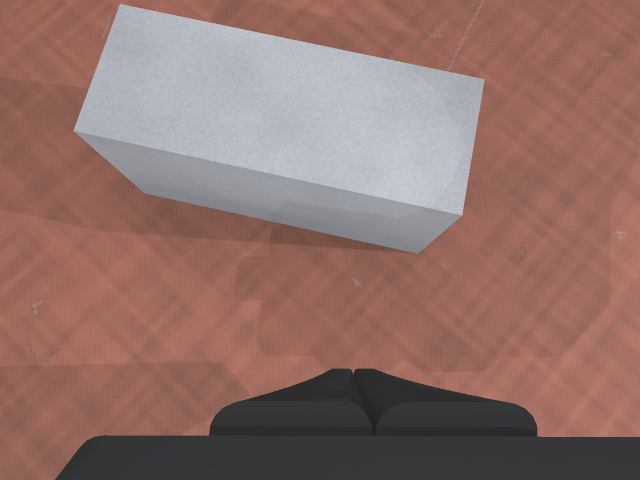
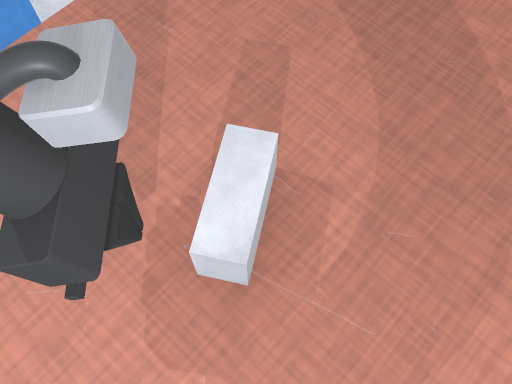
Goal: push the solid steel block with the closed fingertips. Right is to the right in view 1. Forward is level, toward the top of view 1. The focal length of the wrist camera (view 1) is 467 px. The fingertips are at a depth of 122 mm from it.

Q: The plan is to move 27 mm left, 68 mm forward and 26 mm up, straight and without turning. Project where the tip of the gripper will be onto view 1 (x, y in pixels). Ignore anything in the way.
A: (243, 97)

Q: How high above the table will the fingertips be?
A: 44 mm

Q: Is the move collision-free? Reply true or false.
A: false

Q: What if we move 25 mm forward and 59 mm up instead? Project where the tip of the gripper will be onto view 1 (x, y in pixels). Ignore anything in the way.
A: (381, 245)

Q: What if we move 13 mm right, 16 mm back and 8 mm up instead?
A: (412, 456)

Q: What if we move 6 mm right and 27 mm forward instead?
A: (371, 282)

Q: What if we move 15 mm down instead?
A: (348, 380)
